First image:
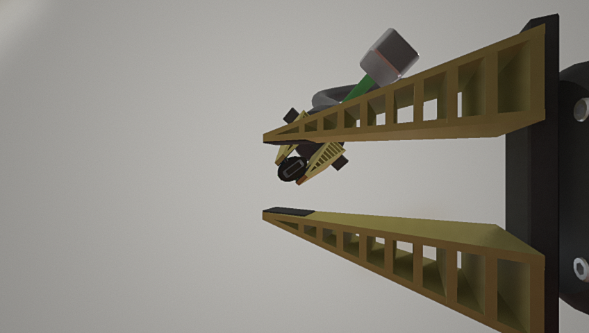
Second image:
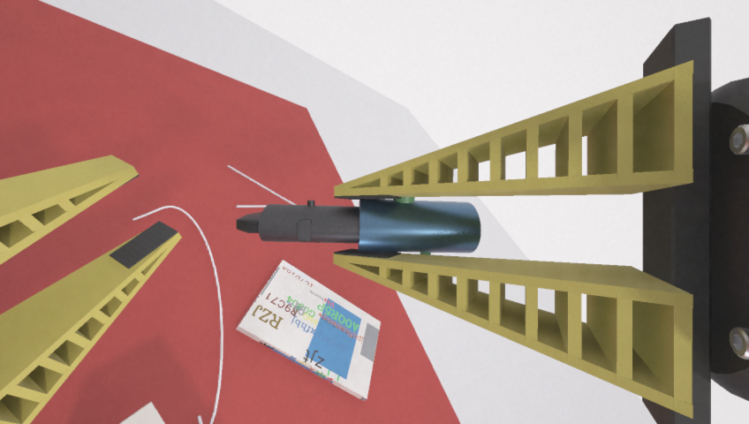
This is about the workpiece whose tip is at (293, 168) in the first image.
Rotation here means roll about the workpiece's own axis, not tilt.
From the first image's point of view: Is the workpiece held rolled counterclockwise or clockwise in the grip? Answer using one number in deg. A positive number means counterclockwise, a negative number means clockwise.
-10
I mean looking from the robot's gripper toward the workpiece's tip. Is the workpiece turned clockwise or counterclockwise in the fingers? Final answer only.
counterclockwise
